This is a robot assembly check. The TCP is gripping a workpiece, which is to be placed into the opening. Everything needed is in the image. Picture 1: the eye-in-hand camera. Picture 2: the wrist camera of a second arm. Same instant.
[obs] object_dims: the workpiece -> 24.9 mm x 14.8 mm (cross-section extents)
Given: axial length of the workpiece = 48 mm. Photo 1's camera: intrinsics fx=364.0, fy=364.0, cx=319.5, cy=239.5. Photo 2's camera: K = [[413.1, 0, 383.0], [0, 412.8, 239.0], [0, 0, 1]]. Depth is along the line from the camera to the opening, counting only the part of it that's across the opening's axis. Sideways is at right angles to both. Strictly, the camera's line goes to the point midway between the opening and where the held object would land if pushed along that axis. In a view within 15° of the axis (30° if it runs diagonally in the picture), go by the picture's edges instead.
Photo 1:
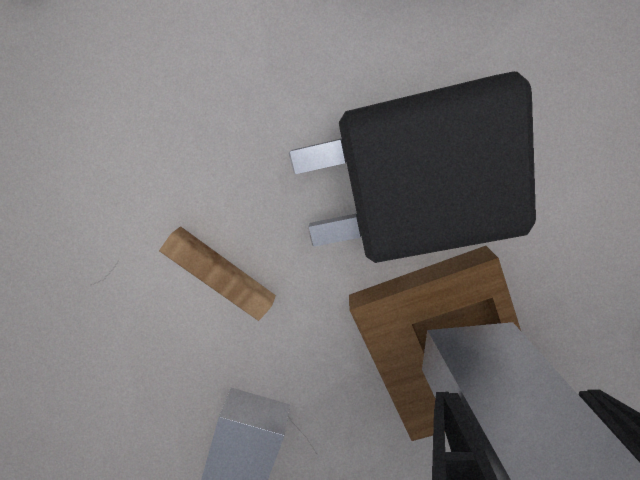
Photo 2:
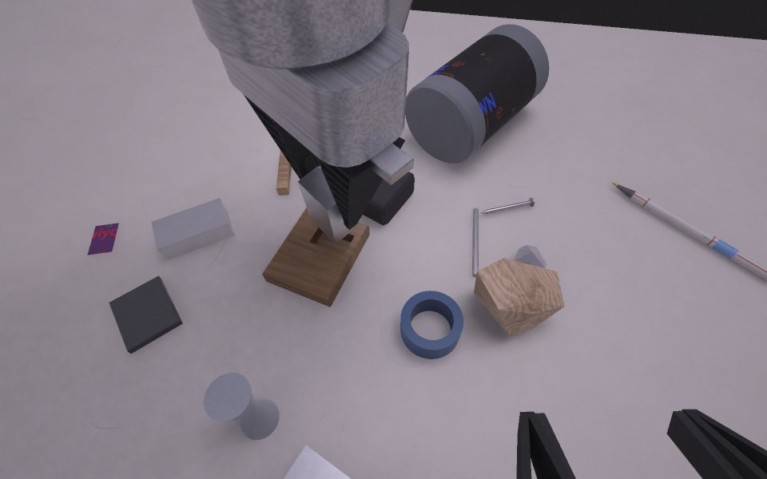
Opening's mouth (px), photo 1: [458, 331]
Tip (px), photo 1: [466, 346]
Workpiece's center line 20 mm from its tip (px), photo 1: [505, 404]
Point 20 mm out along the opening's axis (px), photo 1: [480, 374]
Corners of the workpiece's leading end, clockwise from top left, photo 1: [427, 330], [512, 322], [502, 361], [421, 369]
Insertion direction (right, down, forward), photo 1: [0.06, -0.35, 0.94]
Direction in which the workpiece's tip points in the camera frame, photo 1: [-0.11, -0.44, 0.89]
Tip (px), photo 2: [331, 224]
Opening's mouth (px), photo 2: [332, 238]
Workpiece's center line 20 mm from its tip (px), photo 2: [328, 210]
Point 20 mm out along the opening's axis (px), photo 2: [327, 221]
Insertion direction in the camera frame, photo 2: [0.03, 0.55, 0.83]
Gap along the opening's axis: 12 mm
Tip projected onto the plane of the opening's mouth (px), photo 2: [334, 234]
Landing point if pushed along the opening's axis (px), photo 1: [454, 322]
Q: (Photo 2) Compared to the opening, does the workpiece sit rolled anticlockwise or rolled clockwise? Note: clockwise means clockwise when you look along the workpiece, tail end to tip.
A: Clockwise
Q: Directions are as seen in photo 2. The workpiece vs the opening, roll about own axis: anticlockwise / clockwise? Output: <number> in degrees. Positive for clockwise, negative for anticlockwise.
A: 22.5
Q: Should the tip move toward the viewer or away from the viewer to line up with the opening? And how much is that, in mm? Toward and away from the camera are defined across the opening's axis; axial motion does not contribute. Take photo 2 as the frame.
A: 3 mm toward
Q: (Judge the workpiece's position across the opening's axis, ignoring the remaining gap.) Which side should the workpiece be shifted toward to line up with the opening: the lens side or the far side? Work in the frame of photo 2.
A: the lens side
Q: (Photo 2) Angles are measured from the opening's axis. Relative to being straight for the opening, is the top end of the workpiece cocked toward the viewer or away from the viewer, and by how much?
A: Toward the viewer, 11.1°
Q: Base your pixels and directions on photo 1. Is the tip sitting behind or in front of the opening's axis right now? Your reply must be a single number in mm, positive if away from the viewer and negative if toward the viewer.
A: -4
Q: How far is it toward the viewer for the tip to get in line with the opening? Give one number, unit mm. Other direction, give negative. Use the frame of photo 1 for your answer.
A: -4
